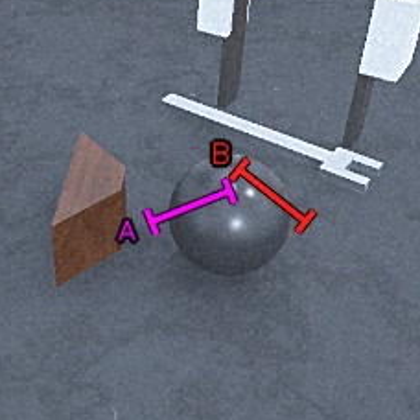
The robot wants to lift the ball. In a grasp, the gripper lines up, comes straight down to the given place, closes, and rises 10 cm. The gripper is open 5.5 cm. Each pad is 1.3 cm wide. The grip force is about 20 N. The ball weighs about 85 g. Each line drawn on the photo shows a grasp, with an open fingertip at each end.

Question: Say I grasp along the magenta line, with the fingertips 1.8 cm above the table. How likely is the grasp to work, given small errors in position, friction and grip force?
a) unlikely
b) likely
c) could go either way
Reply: a
